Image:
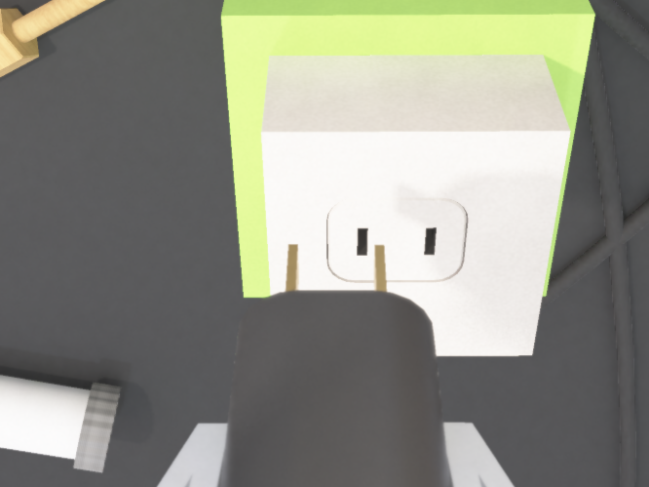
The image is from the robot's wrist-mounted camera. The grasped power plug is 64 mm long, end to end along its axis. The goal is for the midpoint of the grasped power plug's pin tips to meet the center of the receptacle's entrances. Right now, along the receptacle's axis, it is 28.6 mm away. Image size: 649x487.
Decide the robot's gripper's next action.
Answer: Move the grasped power plug 10.1 mm right and 22.6 mm to the far side. Then guide it straight in.
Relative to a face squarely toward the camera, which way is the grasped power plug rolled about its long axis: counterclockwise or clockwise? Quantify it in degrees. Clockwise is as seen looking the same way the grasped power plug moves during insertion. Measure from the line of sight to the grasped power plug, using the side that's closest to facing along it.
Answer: 0°
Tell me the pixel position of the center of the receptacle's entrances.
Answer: (396, 241)
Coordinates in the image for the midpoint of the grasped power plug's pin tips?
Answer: (336, 258)
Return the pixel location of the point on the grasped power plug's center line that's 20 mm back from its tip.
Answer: (335, 361)
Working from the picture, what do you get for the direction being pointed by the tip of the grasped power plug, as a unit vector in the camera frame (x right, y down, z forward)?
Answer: [0.01, -0.59, 0.81]
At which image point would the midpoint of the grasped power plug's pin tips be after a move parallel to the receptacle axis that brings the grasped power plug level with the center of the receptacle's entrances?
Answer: (335, 146)
